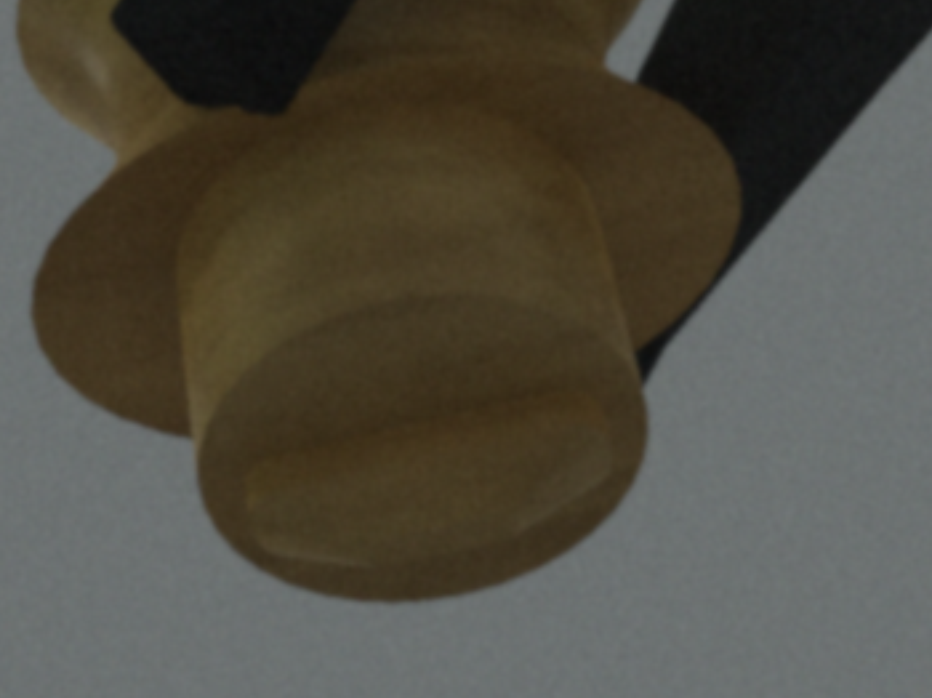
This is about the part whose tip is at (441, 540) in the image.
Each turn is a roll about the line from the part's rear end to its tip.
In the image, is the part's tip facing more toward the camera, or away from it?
Toward
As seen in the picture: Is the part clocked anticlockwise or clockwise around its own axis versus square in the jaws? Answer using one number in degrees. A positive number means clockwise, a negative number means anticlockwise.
20
